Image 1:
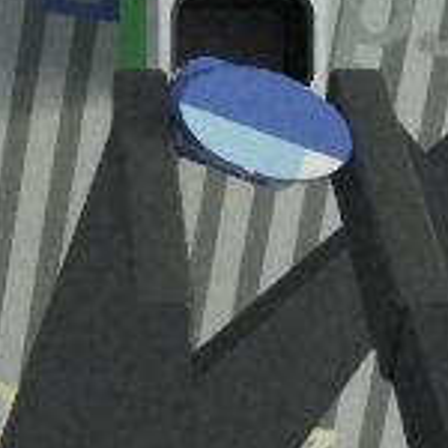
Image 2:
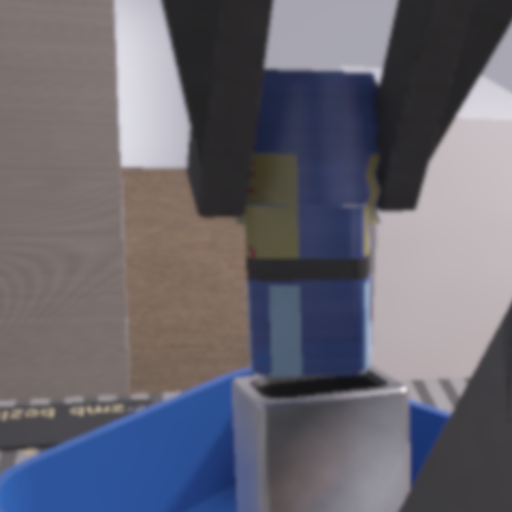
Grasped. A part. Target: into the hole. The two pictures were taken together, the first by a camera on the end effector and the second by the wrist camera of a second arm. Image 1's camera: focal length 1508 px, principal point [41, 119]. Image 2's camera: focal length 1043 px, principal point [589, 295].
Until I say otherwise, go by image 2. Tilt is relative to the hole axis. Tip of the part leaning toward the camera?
No

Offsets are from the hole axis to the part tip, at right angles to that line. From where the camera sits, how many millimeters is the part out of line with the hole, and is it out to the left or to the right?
0.9 mm, to the left

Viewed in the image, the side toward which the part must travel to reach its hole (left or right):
Right

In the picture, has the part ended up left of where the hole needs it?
Yes

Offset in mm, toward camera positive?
11.9 mm
